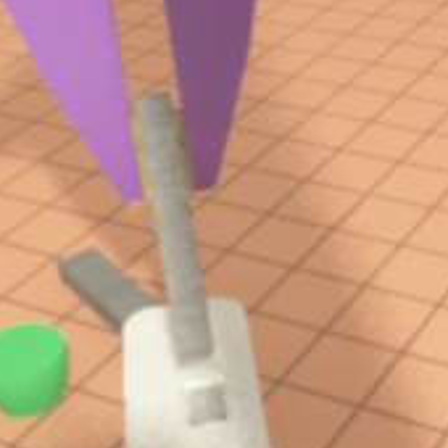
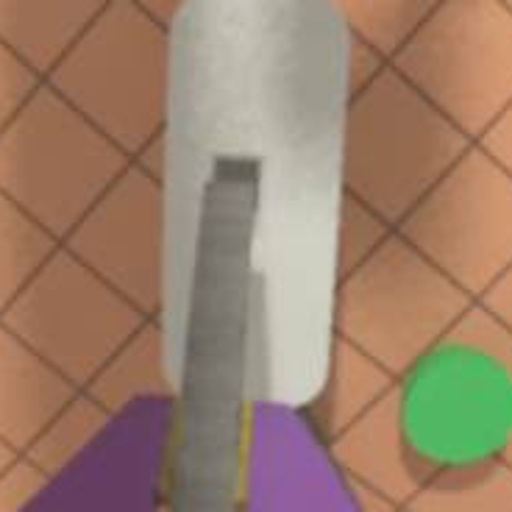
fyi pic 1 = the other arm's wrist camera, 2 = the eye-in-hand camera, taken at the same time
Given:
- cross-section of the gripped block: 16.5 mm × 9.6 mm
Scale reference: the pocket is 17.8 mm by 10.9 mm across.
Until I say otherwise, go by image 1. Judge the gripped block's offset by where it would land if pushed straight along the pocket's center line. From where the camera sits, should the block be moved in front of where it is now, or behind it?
behind
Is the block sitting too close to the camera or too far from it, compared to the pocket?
Too close
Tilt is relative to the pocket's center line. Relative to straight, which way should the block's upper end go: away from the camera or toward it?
Its upper end should go toward the camera.
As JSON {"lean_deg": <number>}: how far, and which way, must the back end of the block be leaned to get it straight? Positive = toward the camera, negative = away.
{"lean_deg": 32}
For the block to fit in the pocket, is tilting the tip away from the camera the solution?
Yes
